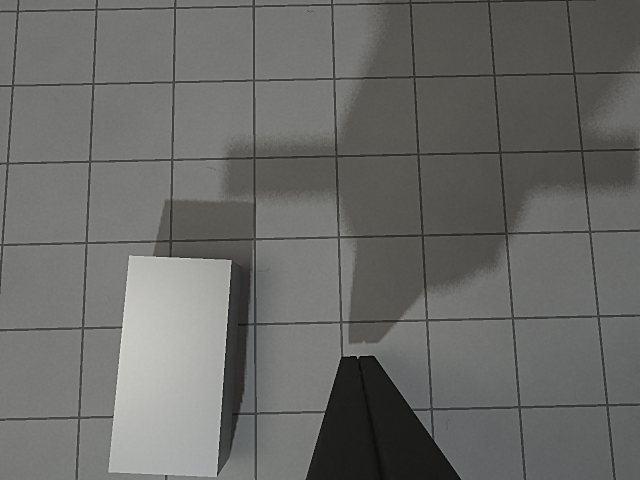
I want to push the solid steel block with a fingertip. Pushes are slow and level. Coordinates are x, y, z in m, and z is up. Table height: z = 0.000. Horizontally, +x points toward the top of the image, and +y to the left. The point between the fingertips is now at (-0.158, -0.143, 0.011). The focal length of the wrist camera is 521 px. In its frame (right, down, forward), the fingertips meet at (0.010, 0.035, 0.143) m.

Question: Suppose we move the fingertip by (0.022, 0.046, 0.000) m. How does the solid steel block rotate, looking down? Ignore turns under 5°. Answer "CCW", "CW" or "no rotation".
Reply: CCW
